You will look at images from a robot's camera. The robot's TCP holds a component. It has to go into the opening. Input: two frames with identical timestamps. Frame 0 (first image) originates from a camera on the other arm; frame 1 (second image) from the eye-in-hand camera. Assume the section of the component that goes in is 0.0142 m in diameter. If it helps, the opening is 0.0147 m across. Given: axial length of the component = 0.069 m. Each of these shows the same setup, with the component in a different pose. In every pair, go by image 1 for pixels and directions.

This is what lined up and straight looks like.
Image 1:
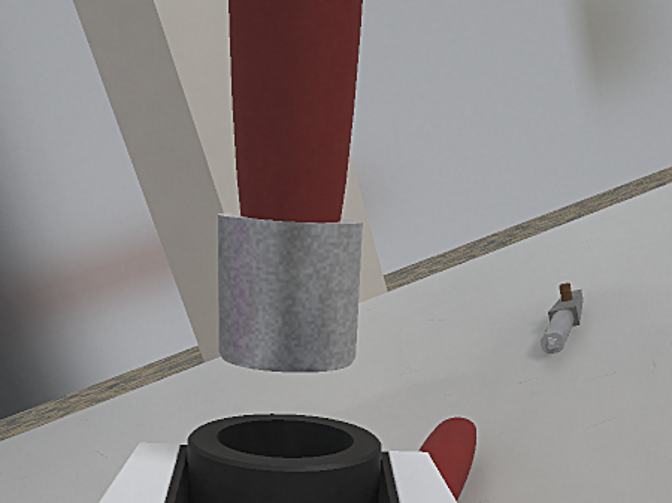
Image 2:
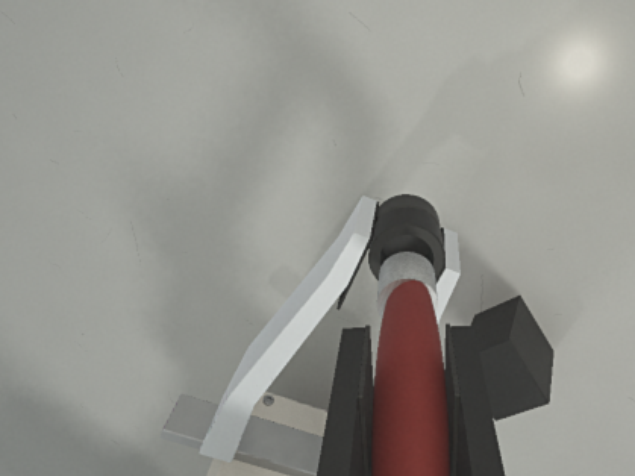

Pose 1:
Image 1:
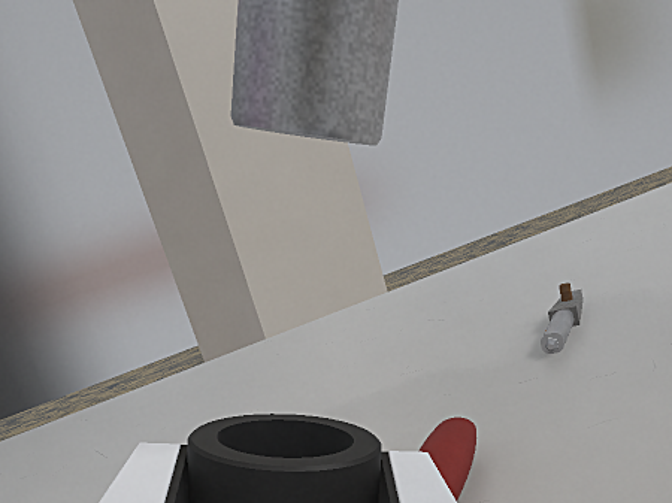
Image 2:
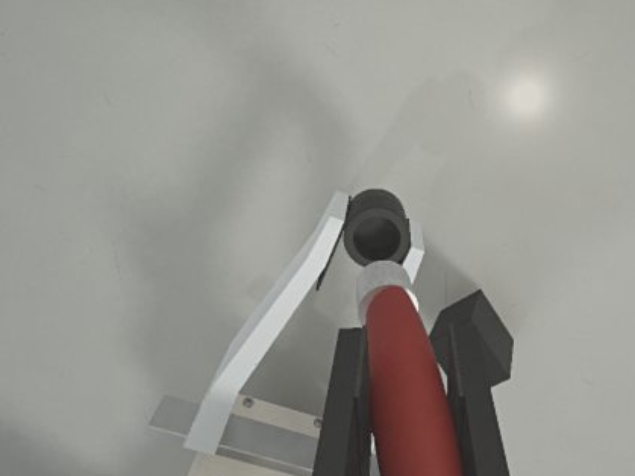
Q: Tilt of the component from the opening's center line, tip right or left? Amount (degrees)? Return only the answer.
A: 4° left

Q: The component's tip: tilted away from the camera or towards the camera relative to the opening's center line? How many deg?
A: 1° away

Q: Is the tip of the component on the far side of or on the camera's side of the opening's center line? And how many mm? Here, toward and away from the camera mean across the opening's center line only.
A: 1 mm to the camera's side
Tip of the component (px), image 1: (306, 135)
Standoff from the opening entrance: 30 mm

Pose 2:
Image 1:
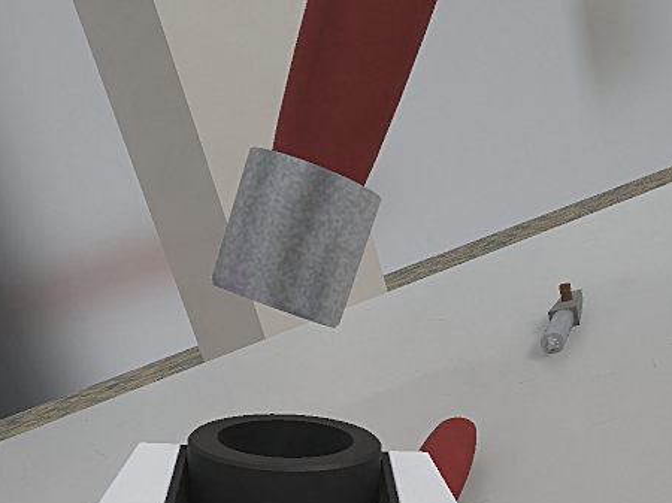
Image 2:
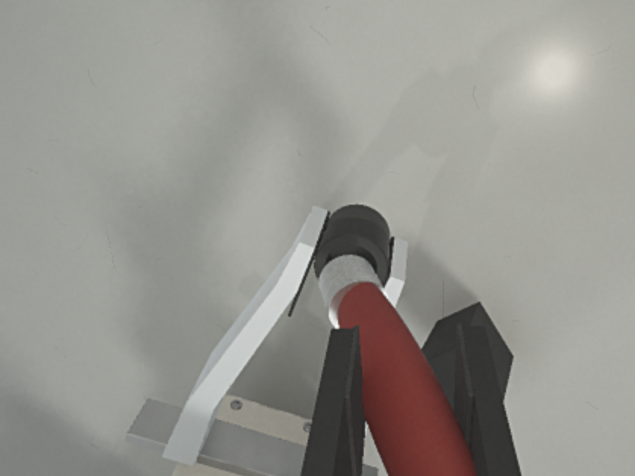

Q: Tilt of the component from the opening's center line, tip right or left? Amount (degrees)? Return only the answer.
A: 17° left

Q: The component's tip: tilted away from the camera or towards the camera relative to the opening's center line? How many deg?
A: 7° towards

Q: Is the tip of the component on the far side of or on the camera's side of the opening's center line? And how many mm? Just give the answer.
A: 4 mm to the far side
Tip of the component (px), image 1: (274, 306)
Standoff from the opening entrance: 13 mm
